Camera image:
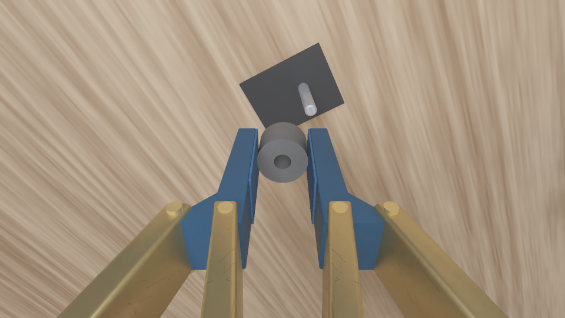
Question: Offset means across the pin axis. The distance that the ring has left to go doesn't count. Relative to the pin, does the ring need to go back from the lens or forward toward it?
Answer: Forward toward the lens, 3.0 mm.

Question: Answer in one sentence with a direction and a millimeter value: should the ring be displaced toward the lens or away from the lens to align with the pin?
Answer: It should be displaced 3.0 mm toward the lens.

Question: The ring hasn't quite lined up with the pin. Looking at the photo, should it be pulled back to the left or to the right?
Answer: It should be pulled back to the right.

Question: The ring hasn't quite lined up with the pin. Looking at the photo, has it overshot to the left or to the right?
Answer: It has overshot to the left.

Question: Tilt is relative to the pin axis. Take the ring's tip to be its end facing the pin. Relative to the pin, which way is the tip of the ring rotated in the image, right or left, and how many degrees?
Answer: Right, 5 degrees
